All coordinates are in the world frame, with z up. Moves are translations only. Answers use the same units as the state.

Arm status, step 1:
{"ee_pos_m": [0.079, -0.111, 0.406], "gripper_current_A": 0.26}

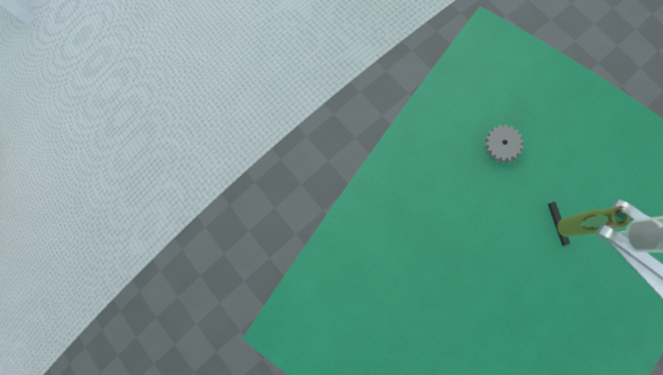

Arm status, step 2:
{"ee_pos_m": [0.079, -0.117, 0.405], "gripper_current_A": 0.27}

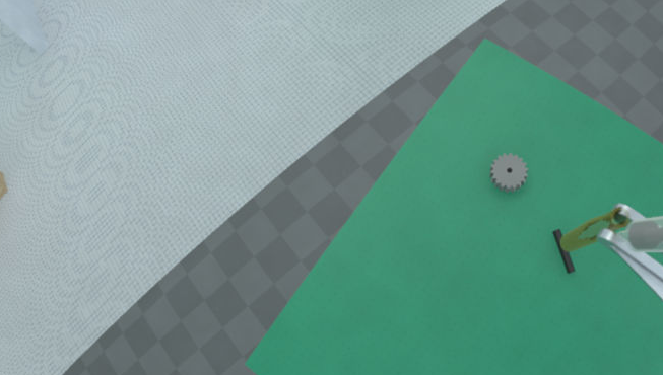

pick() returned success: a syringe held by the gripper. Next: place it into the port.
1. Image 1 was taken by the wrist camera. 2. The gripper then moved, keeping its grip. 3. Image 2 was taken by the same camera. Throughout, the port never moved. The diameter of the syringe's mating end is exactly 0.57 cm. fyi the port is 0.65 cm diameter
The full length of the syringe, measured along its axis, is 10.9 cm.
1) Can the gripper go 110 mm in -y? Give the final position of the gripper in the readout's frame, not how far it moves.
[0.079, -0.227, 0.405]
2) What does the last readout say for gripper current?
0.27 A
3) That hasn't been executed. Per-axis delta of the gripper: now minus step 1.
[0.000, -0.006, -0.001]
